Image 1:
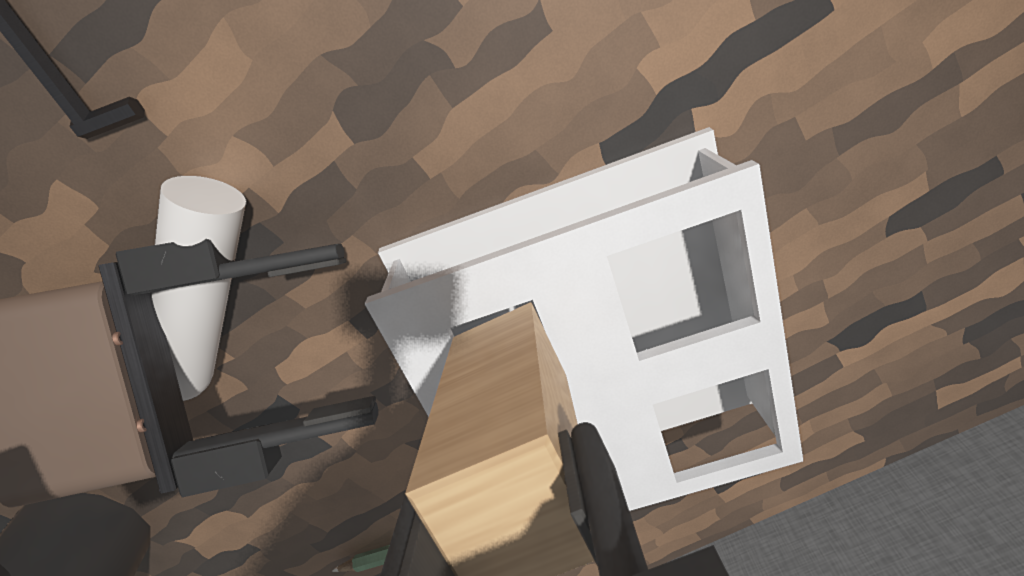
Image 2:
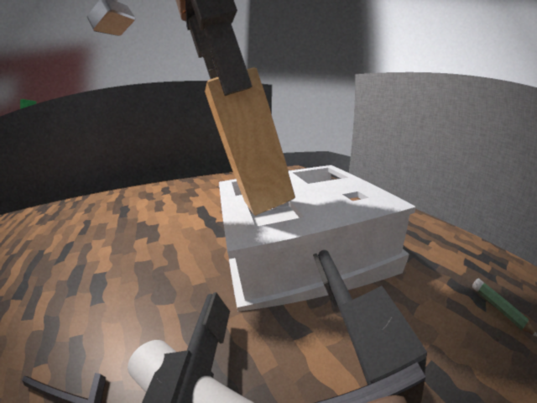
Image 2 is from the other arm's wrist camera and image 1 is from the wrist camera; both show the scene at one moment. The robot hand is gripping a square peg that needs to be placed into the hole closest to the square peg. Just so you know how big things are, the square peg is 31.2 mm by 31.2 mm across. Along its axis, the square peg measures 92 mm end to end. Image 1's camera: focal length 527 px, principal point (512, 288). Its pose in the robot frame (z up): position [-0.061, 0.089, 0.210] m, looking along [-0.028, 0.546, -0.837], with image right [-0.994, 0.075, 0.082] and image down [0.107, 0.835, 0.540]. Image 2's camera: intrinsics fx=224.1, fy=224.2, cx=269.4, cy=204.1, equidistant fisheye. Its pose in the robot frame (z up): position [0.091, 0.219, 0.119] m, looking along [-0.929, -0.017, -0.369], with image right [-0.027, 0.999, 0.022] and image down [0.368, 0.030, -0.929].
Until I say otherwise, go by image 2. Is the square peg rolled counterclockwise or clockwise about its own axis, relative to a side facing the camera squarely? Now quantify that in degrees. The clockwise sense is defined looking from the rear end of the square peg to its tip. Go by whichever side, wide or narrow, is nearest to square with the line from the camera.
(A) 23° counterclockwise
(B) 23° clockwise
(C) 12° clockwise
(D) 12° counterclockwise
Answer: D
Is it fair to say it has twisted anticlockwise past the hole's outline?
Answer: Yes
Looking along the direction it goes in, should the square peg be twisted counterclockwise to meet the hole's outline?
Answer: No.
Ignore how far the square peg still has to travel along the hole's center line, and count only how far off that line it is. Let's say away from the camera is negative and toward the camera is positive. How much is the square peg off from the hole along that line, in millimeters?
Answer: -2.1 mm
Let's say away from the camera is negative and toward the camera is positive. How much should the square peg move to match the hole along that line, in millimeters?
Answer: +2.1 mm
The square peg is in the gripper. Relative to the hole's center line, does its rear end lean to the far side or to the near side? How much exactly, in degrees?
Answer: 1° to the near side
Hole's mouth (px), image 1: (505, 350)
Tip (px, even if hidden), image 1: (510, 354)
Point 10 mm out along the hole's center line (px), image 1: (506, 365)
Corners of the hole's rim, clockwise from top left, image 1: (446, 329), (532, 299), (561, 371), (480, 397)
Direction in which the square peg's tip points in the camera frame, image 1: [0.00, -0.26, 0.97]
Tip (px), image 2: (268, 201)
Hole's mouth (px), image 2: (273, 211)
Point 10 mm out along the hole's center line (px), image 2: (272, 199)
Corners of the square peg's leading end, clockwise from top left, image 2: (246, 202), (279, 189), (293, 199), (255, 215)
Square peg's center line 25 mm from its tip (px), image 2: (258, 169)
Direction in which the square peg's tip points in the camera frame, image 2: [0.29, 0.87, 0.40]
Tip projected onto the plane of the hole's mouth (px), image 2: (269, 210)
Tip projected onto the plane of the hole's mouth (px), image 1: (509, 343)
